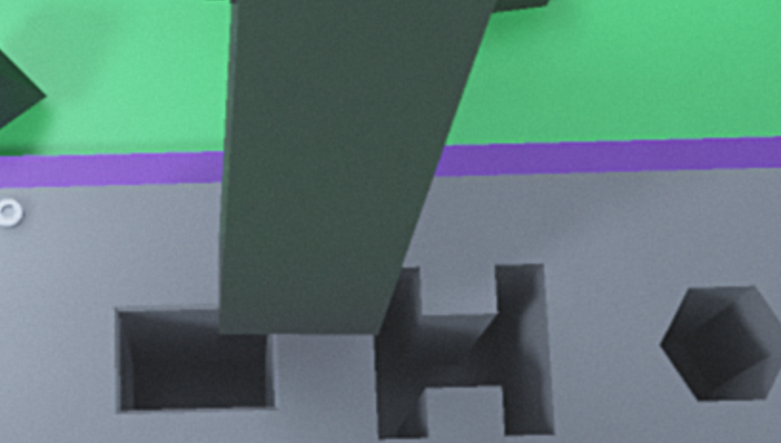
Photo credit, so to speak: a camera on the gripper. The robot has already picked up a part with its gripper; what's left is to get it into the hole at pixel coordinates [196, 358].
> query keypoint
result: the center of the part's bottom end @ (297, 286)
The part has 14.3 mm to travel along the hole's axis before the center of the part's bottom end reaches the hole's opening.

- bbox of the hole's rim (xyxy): [118, 306, 275, 410]
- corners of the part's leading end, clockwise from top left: (218, 238), (374, 239), (377, 335), (218, 334)
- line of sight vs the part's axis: 23 degrees
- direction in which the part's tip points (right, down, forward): [-0.02, 0.28, 0.96]
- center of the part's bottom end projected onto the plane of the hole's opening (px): (293, 305)
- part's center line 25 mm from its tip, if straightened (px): (305, 246)
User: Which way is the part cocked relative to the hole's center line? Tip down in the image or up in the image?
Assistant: down
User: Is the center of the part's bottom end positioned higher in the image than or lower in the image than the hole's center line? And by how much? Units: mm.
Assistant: 11 mm higher
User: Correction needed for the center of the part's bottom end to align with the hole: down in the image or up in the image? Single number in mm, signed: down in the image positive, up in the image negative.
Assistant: 11
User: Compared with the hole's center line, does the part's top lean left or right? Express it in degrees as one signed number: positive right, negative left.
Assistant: 1
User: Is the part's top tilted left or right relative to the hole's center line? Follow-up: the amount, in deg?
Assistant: 1 degree right
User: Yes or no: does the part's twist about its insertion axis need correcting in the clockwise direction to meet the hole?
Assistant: No
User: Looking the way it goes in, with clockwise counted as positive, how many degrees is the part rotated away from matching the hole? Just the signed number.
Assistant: +2
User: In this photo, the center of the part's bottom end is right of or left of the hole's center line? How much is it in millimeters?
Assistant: 19 mm right
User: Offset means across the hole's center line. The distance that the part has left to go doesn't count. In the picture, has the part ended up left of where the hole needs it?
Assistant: No
